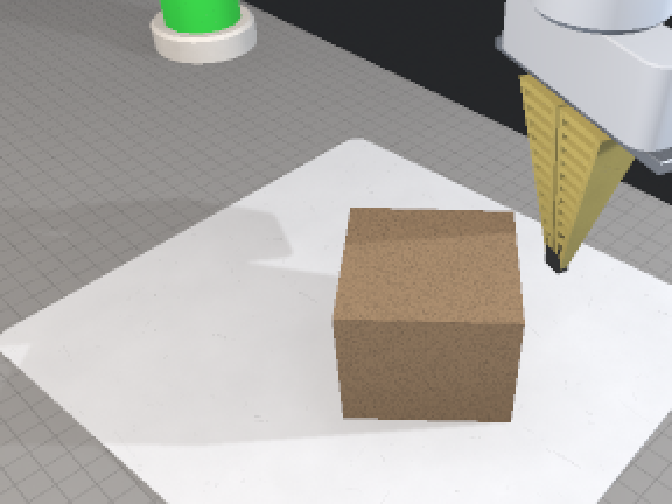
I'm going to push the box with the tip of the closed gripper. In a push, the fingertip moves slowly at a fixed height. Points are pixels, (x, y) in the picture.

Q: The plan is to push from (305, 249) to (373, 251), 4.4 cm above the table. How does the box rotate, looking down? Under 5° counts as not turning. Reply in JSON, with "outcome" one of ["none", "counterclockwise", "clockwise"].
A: {"outcome": "clockwise"}
